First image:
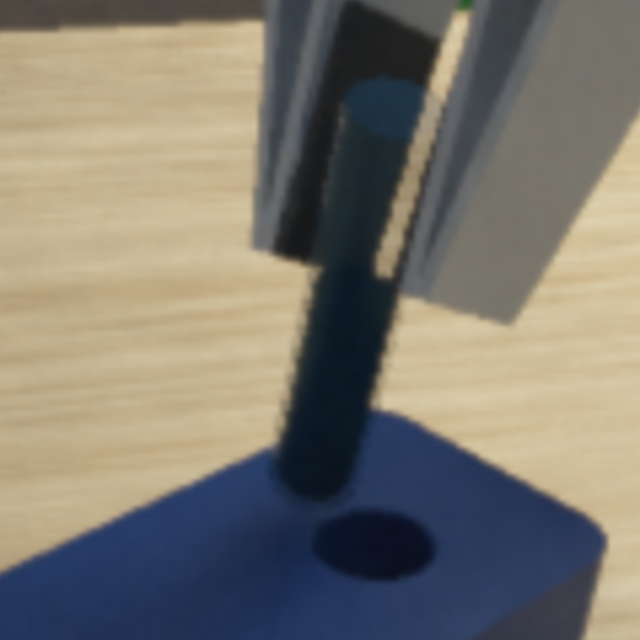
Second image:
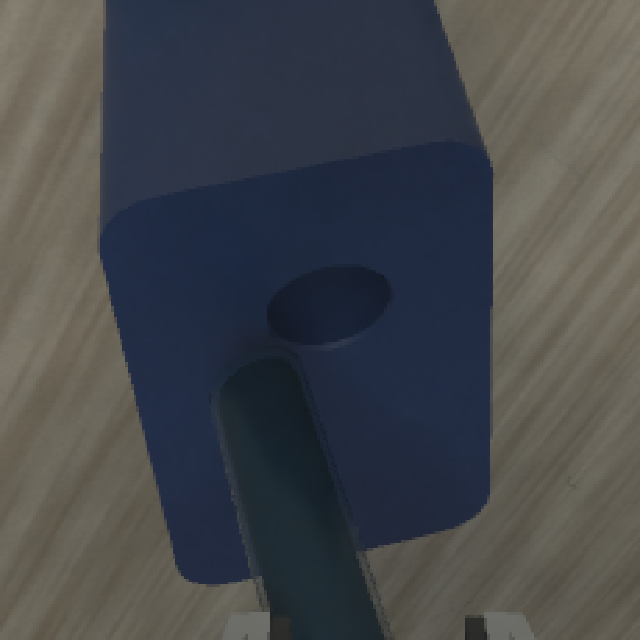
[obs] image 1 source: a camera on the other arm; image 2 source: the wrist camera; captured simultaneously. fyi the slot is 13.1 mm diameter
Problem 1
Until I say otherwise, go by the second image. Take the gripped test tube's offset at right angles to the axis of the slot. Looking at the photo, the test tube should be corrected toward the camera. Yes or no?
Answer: Yes
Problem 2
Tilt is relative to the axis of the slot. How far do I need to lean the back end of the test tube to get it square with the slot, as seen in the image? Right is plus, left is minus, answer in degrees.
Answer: -11°
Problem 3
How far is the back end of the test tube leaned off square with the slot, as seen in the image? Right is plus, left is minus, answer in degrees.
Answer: 11°
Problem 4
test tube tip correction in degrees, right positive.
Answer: 11
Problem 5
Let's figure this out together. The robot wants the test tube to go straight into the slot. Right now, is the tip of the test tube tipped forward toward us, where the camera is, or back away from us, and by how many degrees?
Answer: Forward toward us, 2 degrees.
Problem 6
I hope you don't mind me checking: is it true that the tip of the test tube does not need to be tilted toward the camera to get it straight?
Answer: Yes
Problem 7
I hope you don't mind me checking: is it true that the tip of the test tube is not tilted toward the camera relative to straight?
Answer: No
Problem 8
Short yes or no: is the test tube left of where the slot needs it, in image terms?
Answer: Yes
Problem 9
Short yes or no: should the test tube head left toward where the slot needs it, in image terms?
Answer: No
